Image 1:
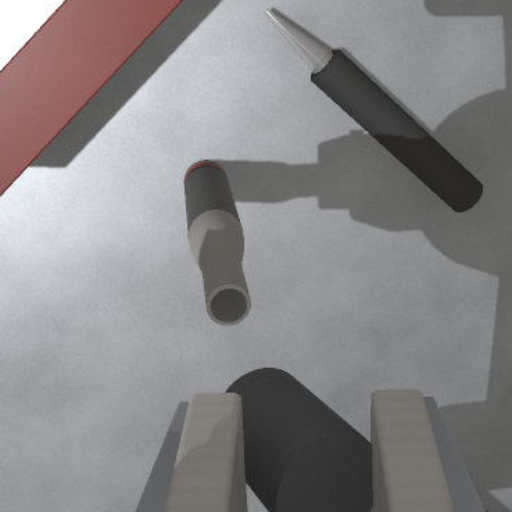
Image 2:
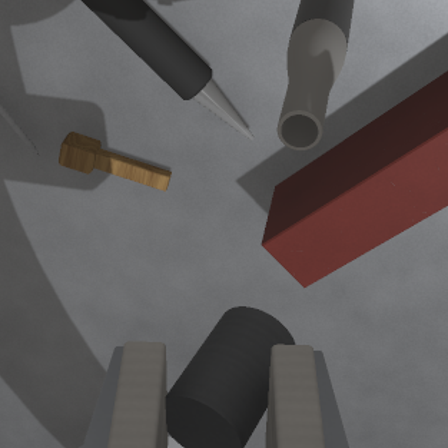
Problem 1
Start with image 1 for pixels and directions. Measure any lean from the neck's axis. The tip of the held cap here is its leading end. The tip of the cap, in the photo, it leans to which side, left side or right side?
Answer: left
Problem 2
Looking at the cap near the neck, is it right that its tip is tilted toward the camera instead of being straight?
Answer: No
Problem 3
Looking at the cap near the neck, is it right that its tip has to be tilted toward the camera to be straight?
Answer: Yes
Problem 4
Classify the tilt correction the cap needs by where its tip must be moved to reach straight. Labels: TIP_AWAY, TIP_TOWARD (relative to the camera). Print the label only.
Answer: TIP_TOWARD
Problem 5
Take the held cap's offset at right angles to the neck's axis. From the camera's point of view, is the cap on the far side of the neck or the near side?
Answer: The near side
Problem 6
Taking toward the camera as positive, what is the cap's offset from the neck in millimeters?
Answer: 9.3 mm
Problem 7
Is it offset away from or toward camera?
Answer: Toward
